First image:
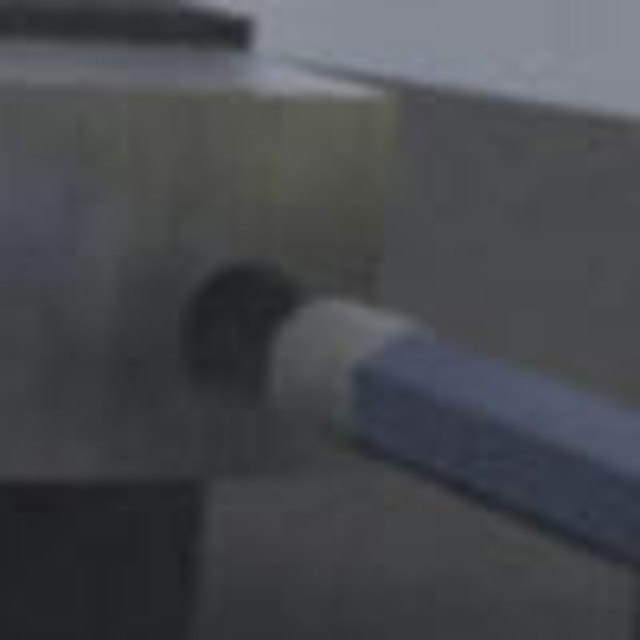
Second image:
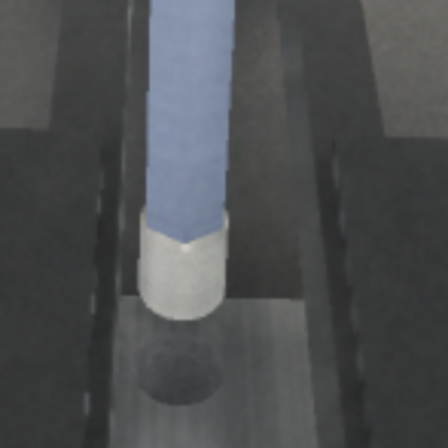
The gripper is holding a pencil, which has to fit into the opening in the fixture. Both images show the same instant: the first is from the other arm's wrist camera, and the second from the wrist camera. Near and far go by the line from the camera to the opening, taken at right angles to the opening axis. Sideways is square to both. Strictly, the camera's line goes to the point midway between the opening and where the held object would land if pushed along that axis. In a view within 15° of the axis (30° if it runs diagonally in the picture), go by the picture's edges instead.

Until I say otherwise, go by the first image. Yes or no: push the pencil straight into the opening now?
Yes. It's lined up and straight, so slide it straight in.
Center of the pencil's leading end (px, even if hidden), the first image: (319,363)
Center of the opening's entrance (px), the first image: (244,333)
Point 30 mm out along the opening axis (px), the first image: (460,421)
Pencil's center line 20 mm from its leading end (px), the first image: (469,425)
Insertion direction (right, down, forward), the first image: [-0.49, 0.04, 0.87]
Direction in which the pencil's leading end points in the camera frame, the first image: [-0.49, 0.04, 0.87]
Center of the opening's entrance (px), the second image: (178,367)
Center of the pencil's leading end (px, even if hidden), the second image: (181,293)
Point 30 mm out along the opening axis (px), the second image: (186,154)
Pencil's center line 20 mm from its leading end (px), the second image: (186,146)
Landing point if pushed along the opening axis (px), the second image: (178,367)
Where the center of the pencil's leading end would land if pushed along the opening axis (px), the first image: (244,333)
